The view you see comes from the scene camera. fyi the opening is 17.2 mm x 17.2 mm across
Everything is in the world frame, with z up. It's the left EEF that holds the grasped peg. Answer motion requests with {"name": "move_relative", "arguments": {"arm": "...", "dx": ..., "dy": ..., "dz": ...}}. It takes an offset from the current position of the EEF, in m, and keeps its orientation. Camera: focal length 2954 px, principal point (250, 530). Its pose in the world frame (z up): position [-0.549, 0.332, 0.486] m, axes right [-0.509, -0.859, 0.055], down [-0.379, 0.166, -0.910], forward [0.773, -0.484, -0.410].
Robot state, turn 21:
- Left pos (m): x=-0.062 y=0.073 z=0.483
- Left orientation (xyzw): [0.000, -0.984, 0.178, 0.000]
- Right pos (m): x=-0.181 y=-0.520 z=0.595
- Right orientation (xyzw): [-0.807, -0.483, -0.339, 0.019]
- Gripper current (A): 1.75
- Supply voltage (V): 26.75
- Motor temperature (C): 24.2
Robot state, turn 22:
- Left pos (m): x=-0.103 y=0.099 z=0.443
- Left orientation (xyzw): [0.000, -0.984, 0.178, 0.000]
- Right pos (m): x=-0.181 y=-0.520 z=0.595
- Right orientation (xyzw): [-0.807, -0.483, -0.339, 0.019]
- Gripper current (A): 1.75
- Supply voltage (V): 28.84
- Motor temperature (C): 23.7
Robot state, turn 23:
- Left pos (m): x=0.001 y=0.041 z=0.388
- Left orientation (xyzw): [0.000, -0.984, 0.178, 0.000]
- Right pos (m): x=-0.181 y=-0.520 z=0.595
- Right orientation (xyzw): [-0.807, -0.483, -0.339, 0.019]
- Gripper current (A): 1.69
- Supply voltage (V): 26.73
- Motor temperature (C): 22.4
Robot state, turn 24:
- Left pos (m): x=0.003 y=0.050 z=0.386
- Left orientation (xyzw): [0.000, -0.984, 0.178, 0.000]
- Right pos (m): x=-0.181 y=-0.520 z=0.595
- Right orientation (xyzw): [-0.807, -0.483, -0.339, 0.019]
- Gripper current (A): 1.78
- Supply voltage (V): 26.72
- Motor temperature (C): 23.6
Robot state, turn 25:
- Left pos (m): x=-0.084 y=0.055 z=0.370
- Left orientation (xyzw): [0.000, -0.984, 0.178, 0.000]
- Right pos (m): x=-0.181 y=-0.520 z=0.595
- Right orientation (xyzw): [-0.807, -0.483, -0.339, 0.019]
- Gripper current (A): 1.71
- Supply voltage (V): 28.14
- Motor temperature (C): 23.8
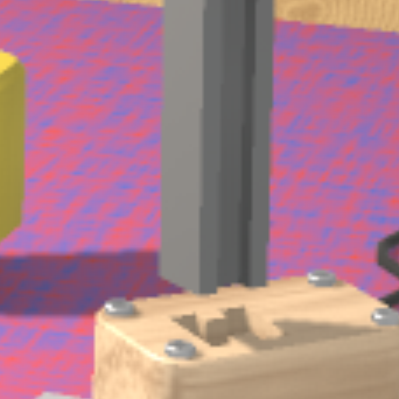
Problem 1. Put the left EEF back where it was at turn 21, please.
{"name": "move_relative", "arguments": {"arm": "left", "dx": 0.022, "dy": 0.018, "dz": 0.113}}

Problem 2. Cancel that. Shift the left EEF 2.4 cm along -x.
{"name": "move_relative", "arguments": {"arm": "left", "dx": -0.024, "dy": 0.000, "dz": 0.000}}
